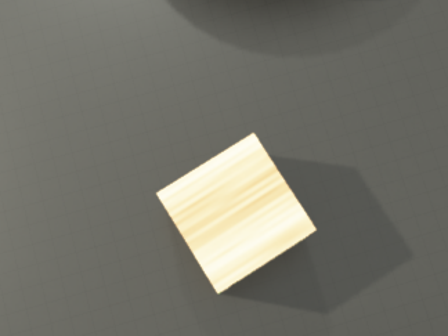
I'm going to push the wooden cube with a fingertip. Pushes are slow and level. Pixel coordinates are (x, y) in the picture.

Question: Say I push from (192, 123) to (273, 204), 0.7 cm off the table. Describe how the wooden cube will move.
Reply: It slides, and turns clockwise by about 40° (seen from above).
